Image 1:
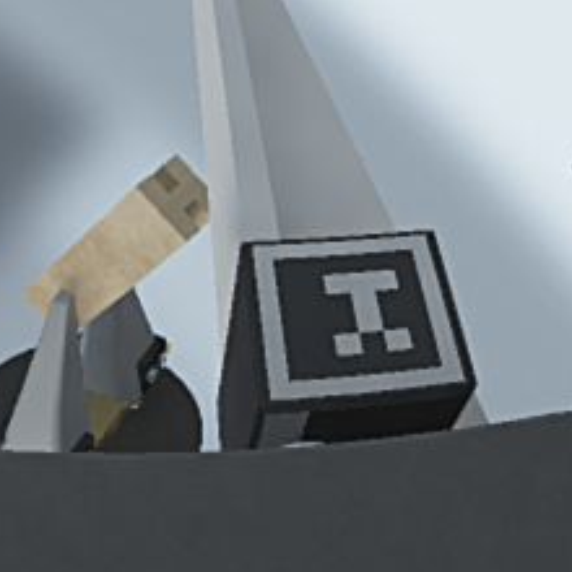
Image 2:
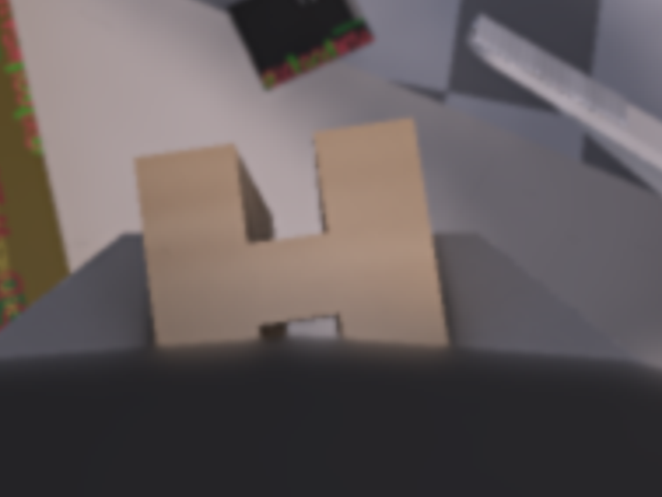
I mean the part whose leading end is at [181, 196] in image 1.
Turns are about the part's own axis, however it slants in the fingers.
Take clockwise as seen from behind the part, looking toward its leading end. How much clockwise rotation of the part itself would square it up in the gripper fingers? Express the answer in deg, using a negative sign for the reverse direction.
8
